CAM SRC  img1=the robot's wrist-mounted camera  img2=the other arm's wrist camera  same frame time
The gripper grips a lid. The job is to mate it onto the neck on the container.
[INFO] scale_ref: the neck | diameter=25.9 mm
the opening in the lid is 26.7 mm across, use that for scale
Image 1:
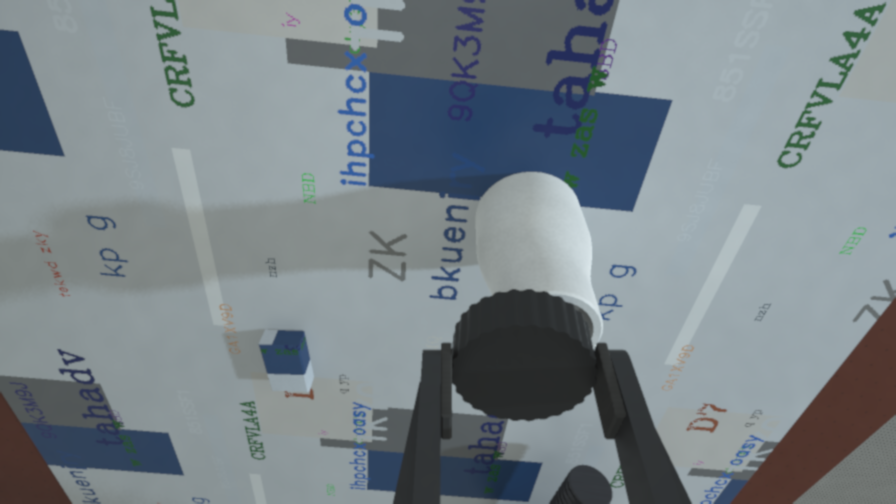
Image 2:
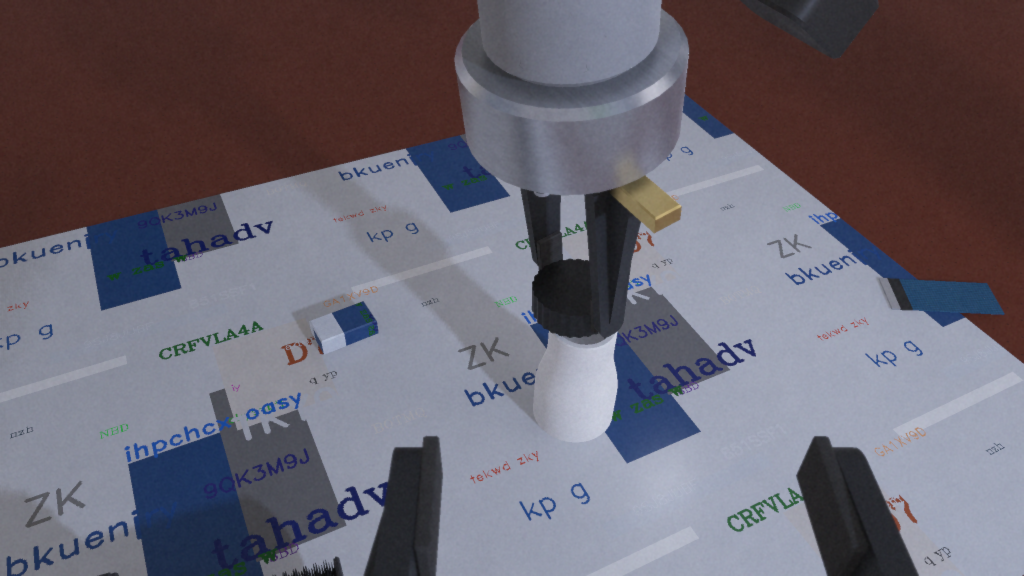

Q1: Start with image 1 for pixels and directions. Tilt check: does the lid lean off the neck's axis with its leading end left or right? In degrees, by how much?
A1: right, 3°

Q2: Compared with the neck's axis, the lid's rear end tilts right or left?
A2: left

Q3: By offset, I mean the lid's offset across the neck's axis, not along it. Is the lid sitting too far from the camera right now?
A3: No

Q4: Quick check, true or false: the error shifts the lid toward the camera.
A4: True
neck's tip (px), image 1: (549, 333)
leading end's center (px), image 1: (520, 340)
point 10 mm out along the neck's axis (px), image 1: (554, 364)
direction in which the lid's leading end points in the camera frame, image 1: [0.07, -0.59, 0.80]
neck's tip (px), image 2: (583, 324)
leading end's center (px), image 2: (573, 307)
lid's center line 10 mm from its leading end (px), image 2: (574, 288)
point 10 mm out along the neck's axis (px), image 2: (586, 305)
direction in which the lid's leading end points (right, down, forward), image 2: [0.01, 0.74, 0.68]
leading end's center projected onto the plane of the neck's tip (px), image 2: (573, 312)
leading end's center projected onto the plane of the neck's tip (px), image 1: (519, 332)

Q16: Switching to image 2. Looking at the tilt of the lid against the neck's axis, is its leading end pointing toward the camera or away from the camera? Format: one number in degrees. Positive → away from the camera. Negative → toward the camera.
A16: -1

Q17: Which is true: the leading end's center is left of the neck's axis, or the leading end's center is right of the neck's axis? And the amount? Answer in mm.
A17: left, 5 mm
